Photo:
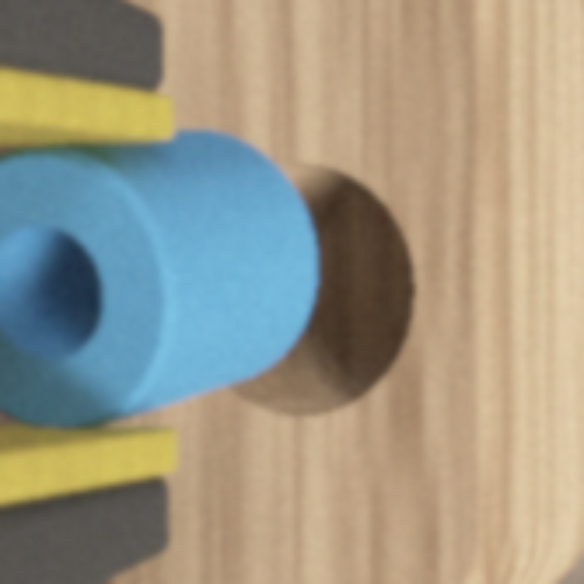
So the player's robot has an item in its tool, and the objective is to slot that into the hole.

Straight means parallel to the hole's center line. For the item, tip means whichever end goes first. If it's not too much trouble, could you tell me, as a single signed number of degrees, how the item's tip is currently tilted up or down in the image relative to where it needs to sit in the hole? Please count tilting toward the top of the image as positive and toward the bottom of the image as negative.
+7°
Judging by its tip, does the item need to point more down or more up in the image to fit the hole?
down
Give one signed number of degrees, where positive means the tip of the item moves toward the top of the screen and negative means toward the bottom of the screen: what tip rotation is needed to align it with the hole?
-7
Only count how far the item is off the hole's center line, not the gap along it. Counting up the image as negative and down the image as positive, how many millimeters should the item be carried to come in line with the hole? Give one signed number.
+2.0 mm
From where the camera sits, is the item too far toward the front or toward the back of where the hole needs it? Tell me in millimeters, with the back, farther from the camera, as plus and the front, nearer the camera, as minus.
-3.6 mm
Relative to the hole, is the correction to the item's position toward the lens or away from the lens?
Away from the lens
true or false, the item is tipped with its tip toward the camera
true
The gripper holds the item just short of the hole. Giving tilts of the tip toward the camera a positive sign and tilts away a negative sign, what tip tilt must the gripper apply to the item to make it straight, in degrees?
-3°
